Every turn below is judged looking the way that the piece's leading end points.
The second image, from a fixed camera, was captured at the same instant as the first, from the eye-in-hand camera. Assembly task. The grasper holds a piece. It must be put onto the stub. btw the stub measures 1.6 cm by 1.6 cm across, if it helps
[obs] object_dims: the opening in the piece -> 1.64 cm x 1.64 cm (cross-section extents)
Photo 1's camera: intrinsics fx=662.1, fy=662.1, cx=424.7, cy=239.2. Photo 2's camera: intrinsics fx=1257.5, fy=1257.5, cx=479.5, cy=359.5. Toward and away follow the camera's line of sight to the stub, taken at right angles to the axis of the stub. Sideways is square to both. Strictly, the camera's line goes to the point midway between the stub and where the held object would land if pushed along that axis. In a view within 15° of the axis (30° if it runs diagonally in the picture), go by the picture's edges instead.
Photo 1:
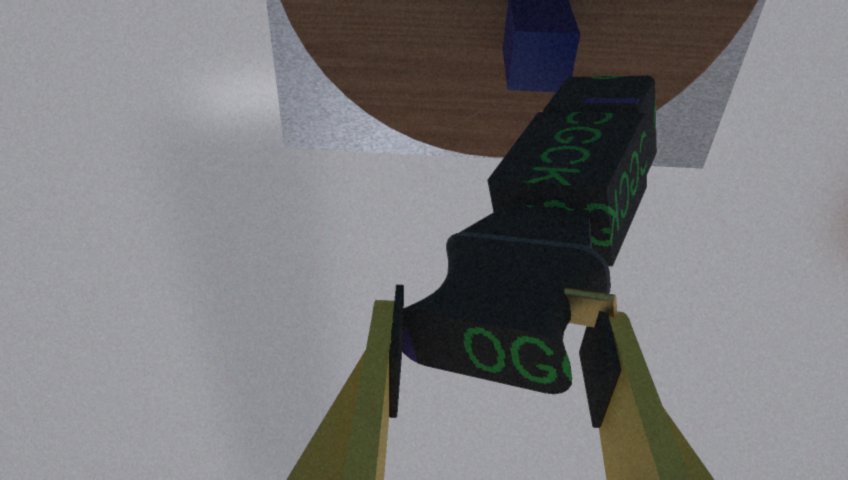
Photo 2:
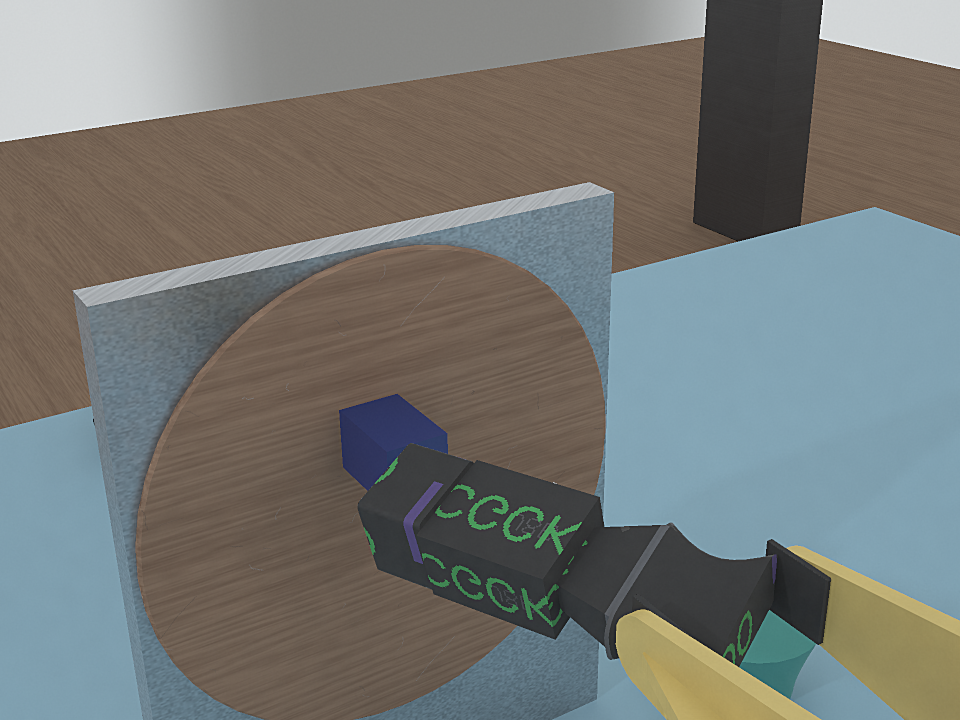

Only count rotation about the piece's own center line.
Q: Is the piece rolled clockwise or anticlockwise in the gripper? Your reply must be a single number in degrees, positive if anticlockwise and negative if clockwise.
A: 16

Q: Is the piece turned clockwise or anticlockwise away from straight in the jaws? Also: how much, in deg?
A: anticlockwise, 16 degrees
